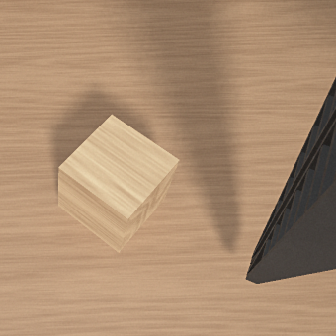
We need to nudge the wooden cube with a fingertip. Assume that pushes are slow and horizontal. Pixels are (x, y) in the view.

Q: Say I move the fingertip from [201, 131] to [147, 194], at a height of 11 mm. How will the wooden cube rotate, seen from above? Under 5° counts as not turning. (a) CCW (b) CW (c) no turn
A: b
